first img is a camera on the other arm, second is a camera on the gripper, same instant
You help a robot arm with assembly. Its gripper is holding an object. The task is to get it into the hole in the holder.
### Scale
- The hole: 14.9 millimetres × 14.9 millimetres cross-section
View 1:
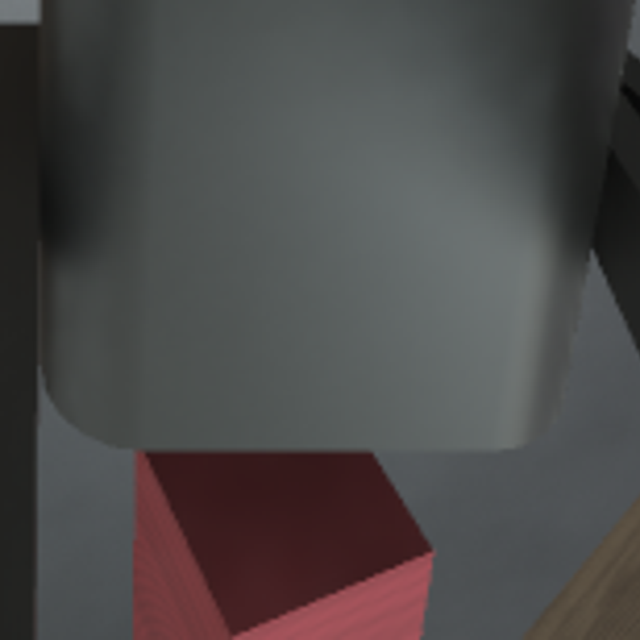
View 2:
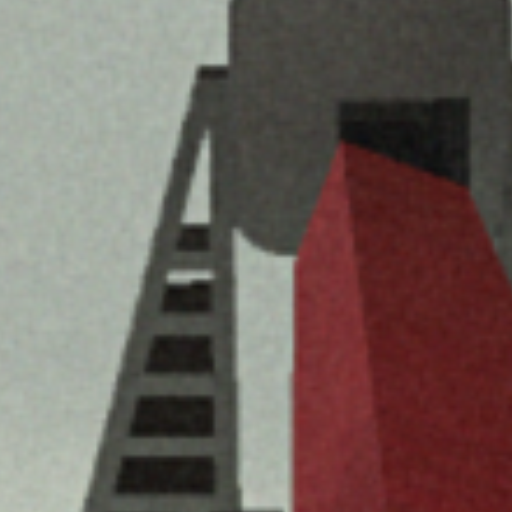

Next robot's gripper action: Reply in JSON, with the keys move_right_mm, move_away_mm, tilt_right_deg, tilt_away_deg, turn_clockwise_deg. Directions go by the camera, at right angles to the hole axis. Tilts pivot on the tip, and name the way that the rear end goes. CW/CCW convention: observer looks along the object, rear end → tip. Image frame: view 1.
{"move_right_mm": -4.1, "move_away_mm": 2.7, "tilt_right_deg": 0, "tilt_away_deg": -5, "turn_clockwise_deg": -21}
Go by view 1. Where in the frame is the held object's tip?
(279, 490)
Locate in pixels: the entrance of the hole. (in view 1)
(229, 307)
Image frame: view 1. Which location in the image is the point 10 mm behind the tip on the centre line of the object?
(271, 582)
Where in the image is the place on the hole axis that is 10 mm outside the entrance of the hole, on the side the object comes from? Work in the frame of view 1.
(222, 418)
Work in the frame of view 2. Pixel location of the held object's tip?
(380, 226)
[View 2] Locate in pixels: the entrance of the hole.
(404, 162)
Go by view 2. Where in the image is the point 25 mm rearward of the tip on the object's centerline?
(393, 294)
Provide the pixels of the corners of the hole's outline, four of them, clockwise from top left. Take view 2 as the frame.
(338, 99), (470, 98), (469, 224), (338, 225)
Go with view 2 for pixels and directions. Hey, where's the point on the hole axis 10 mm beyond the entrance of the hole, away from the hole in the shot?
(411, 189)
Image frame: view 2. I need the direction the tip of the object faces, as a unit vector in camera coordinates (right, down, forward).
[0.07, -0.14, 0.99]
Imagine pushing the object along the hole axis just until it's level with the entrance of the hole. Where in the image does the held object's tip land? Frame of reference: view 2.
(373, 191)
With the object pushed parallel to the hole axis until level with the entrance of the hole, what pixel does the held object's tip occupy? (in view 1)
(290, 349)
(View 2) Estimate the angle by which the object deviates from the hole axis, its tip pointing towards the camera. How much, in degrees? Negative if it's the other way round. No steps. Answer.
-5
